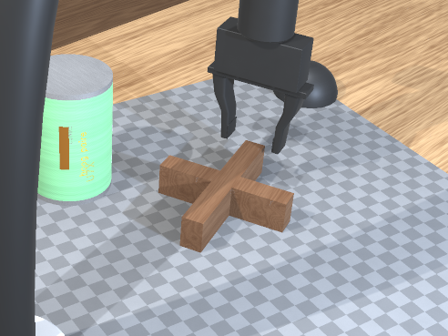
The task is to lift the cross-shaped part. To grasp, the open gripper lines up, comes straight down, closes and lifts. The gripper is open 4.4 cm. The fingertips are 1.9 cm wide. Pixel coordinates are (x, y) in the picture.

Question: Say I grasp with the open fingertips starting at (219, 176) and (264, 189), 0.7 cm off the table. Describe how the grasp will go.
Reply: It's held firmly, and lifts cleanly.
